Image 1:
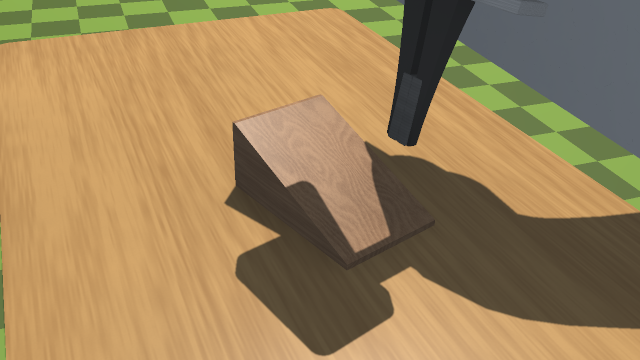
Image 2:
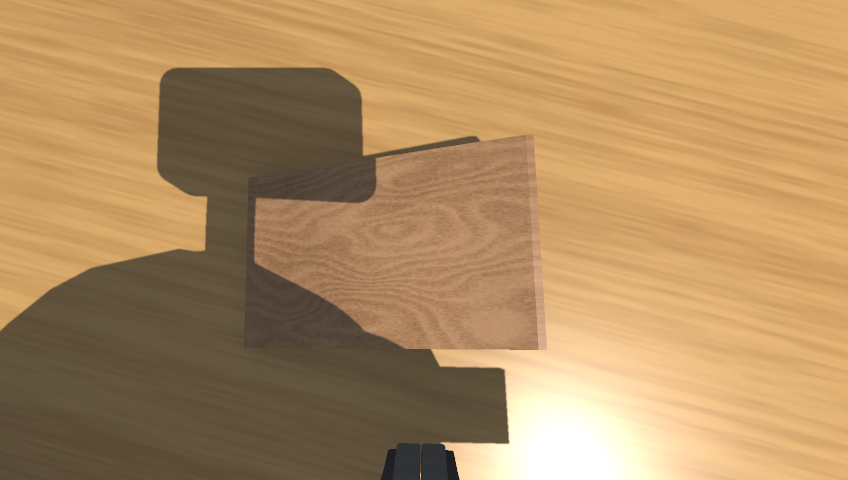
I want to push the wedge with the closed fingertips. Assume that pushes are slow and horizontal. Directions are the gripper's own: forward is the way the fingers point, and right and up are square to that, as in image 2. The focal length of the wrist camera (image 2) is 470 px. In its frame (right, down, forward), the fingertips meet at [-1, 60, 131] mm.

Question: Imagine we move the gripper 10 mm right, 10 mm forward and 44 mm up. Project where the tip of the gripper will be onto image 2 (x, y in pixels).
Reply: [456, 295]

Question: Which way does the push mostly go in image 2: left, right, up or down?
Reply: up

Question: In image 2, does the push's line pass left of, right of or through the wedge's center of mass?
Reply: Right of it

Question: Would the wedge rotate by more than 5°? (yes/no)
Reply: yes

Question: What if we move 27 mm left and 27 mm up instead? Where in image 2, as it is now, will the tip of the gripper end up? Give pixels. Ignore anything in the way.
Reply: [323, 360]
